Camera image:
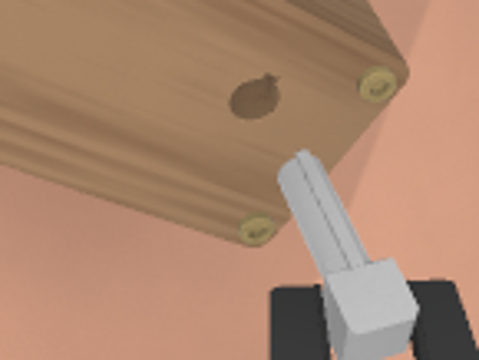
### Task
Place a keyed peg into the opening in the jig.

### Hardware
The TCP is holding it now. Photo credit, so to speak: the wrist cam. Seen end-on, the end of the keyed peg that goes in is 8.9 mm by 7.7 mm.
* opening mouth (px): (254, 101)
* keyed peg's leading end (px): (299, 170)
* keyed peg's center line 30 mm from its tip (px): (368, 315)
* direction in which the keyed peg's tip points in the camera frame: [-0.30, -0.67, 0.68]
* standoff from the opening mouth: 10.6 mm
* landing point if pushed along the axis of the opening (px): (282, 130)
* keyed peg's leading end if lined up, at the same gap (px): (270, 141)
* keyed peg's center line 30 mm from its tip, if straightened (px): (355, 307)

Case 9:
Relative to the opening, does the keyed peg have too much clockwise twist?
No.

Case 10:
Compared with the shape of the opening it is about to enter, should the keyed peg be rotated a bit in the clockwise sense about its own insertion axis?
Yes

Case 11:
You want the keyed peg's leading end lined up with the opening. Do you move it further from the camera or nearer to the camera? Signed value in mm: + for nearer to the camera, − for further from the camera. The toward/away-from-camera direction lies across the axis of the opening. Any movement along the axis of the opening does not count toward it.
8.4

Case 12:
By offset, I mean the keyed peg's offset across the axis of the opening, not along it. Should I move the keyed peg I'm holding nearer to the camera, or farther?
I should move it nearer.

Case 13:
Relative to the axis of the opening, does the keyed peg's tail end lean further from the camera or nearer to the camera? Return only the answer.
further

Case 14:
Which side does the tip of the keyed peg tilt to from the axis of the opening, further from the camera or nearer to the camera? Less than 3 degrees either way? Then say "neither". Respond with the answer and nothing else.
nearer

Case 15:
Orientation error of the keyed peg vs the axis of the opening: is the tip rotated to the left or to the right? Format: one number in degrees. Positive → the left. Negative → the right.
3

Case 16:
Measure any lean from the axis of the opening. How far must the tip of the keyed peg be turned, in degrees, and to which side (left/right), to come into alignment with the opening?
3 degrees, right
